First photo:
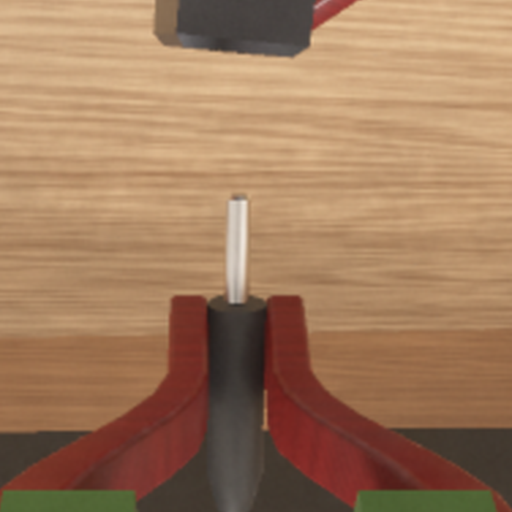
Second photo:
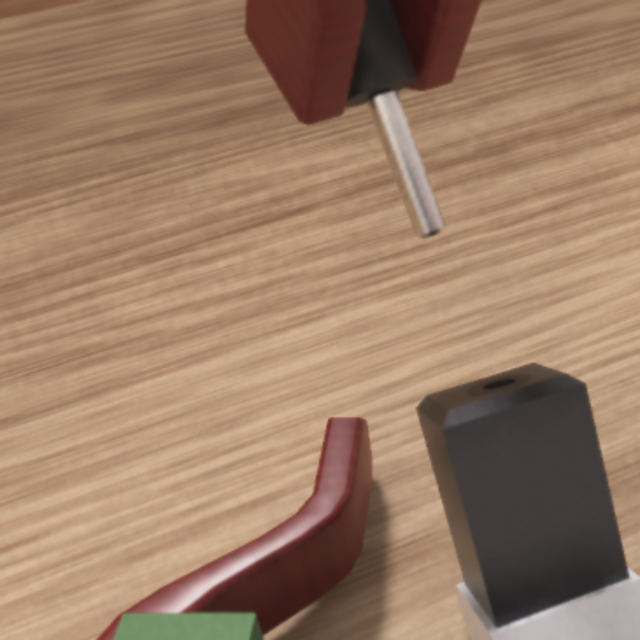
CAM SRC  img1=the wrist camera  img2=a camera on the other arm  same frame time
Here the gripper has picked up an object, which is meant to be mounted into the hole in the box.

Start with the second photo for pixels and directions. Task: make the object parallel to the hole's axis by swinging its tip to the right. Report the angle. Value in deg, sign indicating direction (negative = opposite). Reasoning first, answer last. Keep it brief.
Tip at (433, 235)
20 mm back along its center line: (373, 75)
If it were straight, that would be at (389, 70)
The difference has a component of 17.1 px to the left
At about 8.31 px/mm, that's 17.1 / 8.31 = 2.1 mm
Its rear end leans asin(2.1 / 20) = 6° that way, so its tip points to the right
=> -6
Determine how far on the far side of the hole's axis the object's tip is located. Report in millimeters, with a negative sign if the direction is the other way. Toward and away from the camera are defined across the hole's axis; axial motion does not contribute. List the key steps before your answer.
The second photo: tip at (433, 235), hole at (498, 384)
The first photo: tip at (238, 194), hole at (225, 51)
Let g be the gap along the axis, d the offset away from the second photo's camera, and s the offset to the right in the second photo
s ≈ -3.5 mm
In the second photo it looks 20.2 mm out along the axis: 0.98 g + 0.21 d = 20.2
In the first photo it looks 4.1 mm across the axis (right is positive): -0.49 d - 0.87 s = 4.1
Solving: g = 21.1 mm, d = -2.2 mm
=> -2.2
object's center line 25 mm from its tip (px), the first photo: (236, 342)
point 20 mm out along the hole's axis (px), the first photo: (212, 184)
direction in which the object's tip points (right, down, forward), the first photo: [0.00, -0.95, -0.32]
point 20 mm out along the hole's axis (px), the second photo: (461, 237)
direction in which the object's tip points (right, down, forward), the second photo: [0.34, 0.91, 0.24]
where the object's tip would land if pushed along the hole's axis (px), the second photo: (474, 394)
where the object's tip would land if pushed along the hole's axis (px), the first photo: (253, 54)
